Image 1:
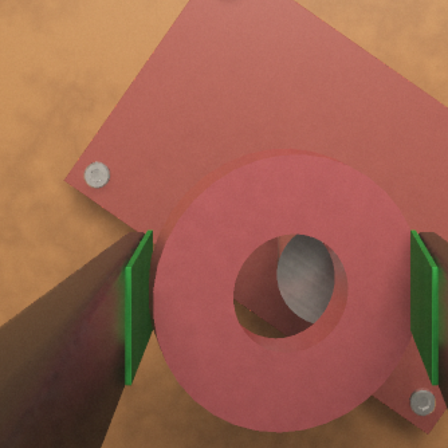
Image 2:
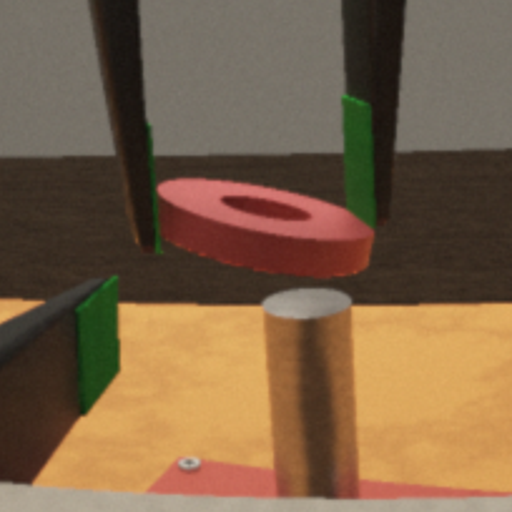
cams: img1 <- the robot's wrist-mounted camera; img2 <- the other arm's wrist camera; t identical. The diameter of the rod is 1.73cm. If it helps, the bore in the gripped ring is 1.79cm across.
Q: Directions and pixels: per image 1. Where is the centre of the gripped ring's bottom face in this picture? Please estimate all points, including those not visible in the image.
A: [280, 281]

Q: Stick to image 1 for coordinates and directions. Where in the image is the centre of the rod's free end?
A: [328, 274]

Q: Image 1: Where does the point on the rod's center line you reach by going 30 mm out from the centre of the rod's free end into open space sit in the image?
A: [337, 328]

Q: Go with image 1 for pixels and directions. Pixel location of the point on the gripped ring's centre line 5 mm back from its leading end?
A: [288, 290]

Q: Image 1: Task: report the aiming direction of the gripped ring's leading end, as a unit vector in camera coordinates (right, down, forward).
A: [-0.25, -0.01, 0.97]

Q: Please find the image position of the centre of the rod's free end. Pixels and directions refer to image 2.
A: [306, 302]

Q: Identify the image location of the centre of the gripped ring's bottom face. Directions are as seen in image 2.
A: [259, 242]

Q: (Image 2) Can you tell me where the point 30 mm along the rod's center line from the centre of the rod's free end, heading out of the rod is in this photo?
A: [298, 151]

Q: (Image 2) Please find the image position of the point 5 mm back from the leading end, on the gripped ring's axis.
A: [264, 217]

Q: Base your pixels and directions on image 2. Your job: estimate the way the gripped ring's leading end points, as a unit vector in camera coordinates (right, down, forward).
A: [-0.20, 0.98, 0.04]

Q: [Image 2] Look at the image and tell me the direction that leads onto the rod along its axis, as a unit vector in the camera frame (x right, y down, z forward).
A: [0.04, 0.99, 0.11]

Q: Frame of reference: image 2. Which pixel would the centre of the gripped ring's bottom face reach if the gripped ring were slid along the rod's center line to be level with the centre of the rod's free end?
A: [263, 304]

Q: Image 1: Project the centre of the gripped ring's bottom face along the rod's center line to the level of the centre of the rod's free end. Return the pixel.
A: [280, 261]

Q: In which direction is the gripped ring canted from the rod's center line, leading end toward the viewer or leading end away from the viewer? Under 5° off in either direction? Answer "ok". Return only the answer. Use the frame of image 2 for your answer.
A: ok

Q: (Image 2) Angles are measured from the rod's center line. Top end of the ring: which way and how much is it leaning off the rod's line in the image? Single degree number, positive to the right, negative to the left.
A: 14°

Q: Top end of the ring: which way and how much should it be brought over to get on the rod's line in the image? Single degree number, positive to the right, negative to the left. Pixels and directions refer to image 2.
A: -14°

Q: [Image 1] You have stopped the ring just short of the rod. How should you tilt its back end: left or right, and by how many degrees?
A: Left, 14°

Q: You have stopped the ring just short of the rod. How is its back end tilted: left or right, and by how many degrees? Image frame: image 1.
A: Right, 14°
